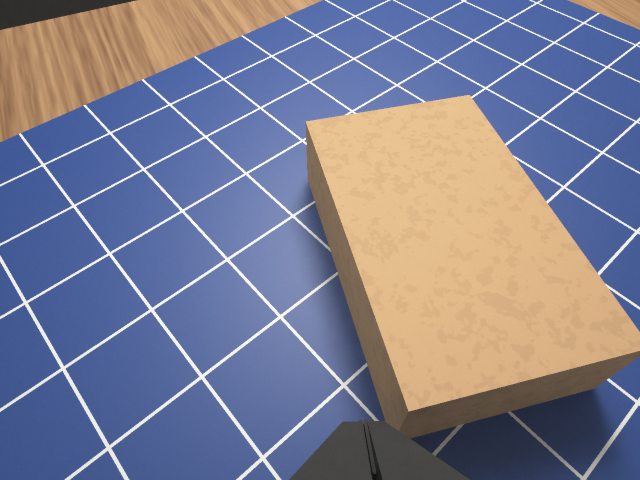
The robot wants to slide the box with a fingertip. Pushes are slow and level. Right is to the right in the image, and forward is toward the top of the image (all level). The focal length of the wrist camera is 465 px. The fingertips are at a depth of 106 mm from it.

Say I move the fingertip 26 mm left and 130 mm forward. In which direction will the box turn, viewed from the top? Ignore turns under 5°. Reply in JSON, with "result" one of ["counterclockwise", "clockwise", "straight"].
{"result": "straight"}
